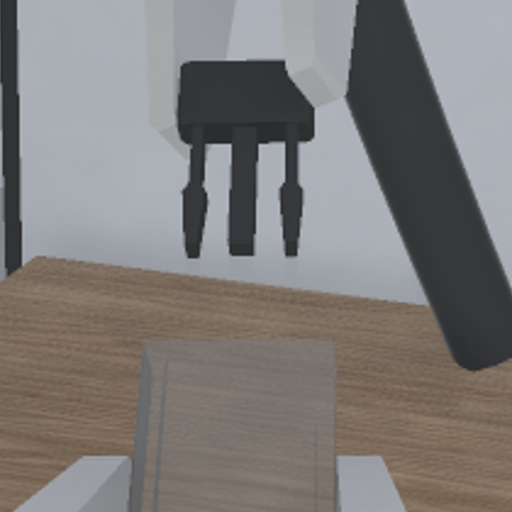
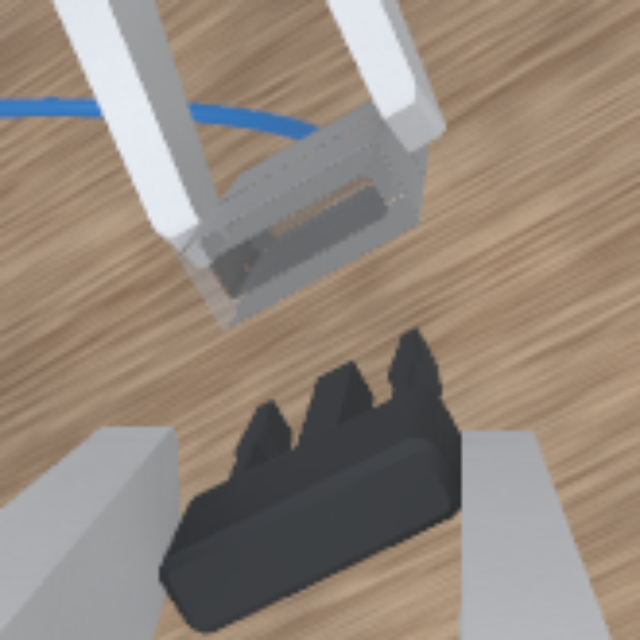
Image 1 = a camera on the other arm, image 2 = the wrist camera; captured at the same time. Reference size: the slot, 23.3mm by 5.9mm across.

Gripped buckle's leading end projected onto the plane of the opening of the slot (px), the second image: x=363, y=316
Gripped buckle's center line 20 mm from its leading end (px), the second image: x=331, y=448
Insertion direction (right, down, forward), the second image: [0.00, -0.30, 0.95]
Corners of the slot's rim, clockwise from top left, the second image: x=206, y=262, x=367, y=172, x=391, y=214, x=230, y=302
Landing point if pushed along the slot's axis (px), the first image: x=234, y=395
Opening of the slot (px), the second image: x=298, y=238
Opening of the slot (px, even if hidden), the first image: x=241, y=358
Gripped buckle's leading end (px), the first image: x=241, y=250
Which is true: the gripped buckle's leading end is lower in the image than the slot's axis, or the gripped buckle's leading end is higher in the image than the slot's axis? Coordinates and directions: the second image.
Lower
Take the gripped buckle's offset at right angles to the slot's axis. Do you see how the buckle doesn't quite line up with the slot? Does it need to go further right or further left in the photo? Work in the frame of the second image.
It needs to go further left.
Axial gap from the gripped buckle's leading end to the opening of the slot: 29.2 mm
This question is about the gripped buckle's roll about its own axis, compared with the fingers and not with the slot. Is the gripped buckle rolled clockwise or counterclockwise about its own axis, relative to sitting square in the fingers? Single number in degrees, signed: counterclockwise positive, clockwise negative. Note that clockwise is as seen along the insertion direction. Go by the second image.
28
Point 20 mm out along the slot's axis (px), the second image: x=279, y=276
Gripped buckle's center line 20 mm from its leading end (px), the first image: x=244, y=161
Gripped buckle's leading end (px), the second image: x=346, y=386
